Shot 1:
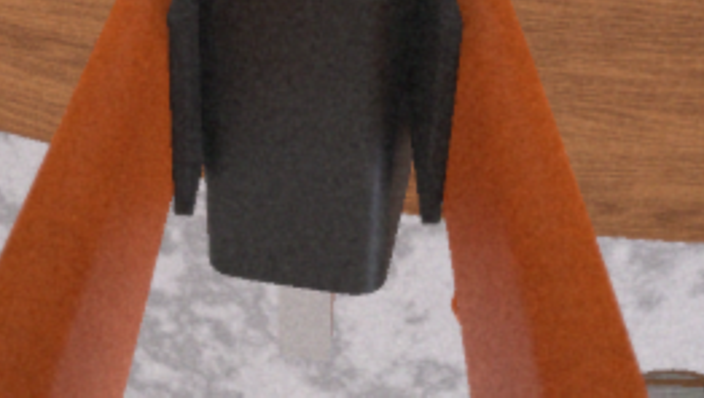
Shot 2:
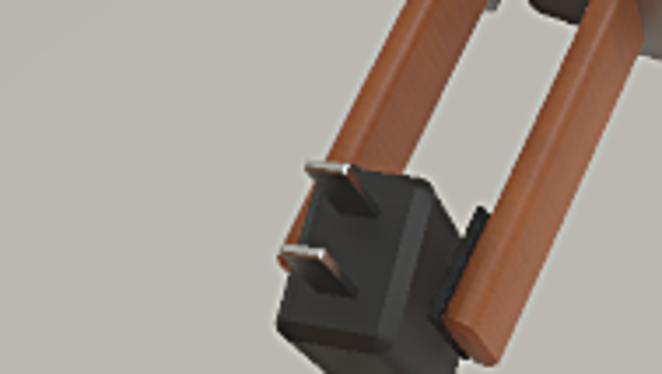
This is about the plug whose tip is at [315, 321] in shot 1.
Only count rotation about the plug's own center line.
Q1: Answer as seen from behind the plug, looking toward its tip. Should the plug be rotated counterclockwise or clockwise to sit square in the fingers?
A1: Counterclockwise
